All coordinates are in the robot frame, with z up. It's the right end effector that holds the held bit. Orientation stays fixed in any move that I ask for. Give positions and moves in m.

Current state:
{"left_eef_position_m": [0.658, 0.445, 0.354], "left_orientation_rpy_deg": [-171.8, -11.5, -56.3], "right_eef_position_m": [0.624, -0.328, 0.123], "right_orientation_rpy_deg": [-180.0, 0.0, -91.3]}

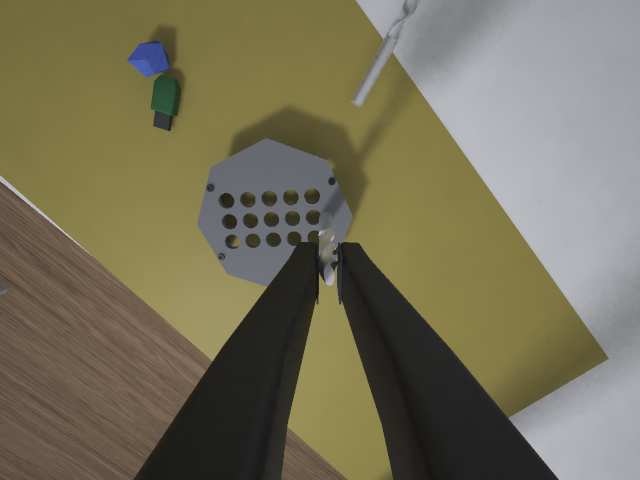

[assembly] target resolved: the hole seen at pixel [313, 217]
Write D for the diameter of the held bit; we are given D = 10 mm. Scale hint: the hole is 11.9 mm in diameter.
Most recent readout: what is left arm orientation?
[-171.8, -11.5, -56.3]
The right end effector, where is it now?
[0.624, -0.328, 0.123]
